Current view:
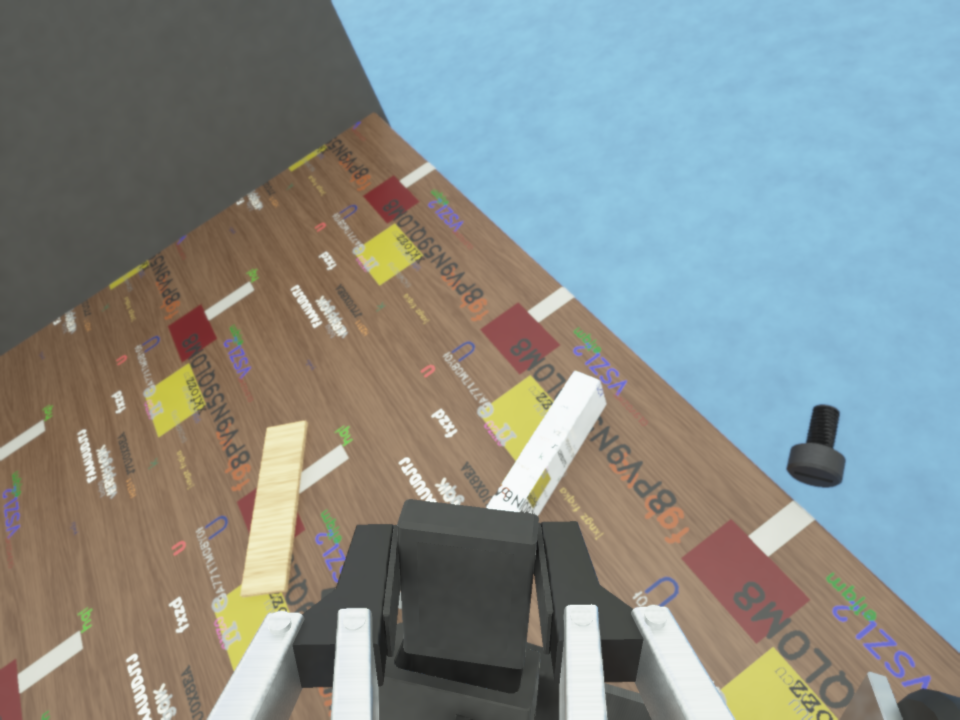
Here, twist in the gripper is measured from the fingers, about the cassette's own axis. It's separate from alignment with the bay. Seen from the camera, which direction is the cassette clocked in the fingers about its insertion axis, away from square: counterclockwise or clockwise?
clockwise
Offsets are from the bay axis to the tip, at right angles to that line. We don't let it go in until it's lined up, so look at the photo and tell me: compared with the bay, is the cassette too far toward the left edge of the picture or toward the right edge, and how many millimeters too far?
Toward the right edge, 1.5 mm
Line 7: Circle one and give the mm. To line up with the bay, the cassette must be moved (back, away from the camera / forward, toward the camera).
Forward, toward the camera, 1.5 mm
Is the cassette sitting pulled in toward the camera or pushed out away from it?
Pushed out away from the camera, 1.5 mm.
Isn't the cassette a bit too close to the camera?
No
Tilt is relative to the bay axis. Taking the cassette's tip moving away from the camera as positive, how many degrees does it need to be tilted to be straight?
-8°
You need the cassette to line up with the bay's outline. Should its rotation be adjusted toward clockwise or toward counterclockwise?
It should be adjusted toward clockwise.
